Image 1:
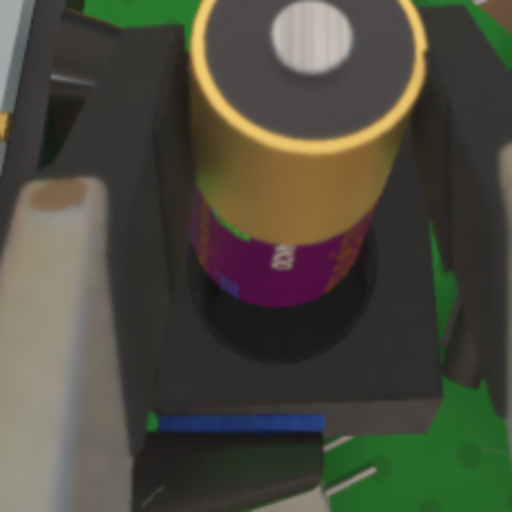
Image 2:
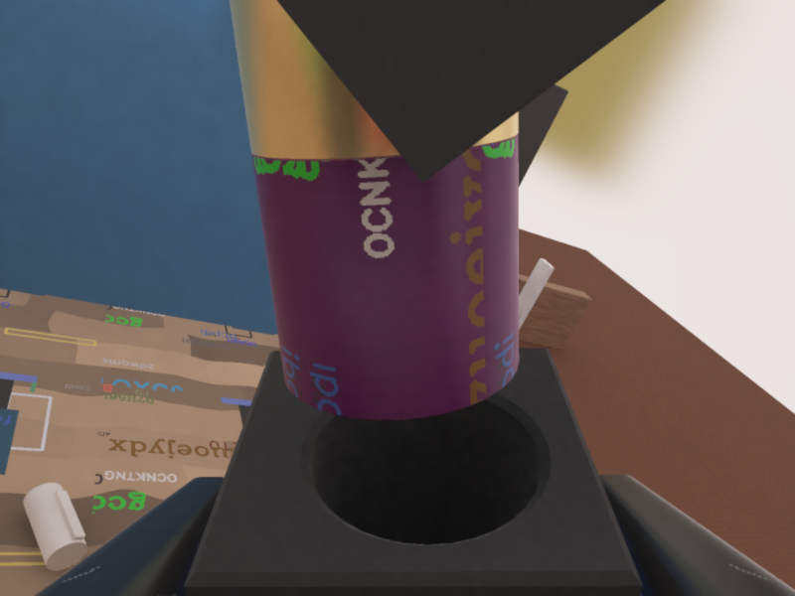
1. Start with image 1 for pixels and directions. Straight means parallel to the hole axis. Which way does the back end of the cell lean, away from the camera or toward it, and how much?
Away from the camera, 2 degrees.
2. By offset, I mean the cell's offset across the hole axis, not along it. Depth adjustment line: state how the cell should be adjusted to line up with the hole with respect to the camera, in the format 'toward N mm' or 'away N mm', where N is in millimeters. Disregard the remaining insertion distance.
toward 2.7 mm
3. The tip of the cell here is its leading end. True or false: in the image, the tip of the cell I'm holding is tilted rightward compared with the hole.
False
